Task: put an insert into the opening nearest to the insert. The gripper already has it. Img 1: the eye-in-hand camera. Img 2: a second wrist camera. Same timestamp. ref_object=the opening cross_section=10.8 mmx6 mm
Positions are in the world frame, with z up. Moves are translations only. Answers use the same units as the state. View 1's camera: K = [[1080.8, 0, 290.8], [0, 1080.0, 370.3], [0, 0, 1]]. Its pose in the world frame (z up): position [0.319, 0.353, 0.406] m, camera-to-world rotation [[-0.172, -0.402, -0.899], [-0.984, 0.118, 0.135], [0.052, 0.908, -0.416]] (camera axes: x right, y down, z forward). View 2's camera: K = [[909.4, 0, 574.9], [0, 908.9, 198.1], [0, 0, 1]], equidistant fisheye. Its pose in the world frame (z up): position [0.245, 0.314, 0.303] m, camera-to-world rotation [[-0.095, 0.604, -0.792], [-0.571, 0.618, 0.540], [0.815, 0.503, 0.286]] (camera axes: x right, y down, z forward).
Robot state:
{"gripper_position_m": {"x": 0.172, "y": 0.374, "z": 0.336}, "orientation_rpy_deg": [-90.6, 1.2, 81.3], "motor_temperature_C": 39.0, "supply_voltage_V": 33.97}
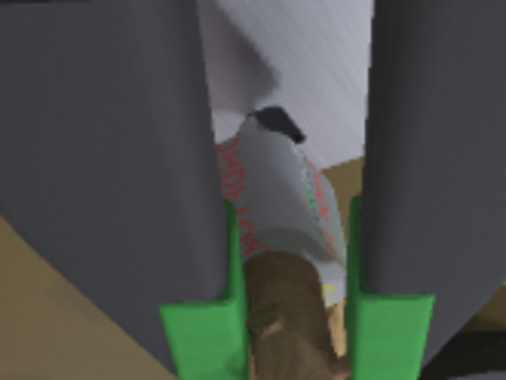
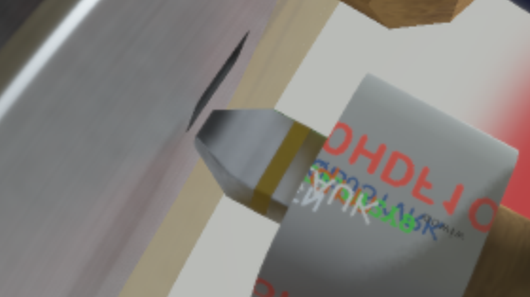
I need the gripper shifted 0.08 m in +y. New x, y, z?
{"x": 0.172, "y": 0.454, "z": 0.336}
